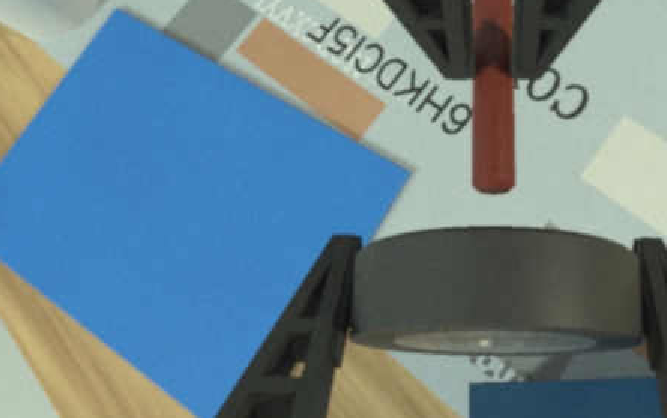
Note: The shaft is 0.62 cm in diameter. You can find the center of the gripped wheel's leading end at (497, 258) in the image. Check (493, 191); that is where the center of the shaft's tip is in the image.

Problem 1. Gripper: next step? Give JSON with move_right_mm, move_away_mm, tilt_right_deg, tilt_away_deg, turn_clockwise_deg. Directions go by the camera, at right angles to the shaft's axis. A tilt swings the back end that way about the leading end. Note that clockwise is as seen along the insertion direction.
{"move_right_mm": -0.5, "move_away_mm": -7.9, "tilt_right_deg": 1, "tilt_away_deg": 3, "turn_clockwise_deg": 0}
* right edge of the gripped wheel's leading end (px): (636, 259)
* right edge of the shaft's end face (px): (509, 191)
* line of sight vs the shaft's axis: 76 deg
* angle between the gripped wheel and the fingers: 31 deg
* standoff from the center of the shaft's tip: 8.0 mm
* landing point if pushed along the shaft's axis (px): (497, 204)
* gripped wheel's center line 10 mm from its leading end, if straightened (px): (498, 329)
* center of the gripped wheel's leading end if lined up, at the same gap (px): (494, 249)
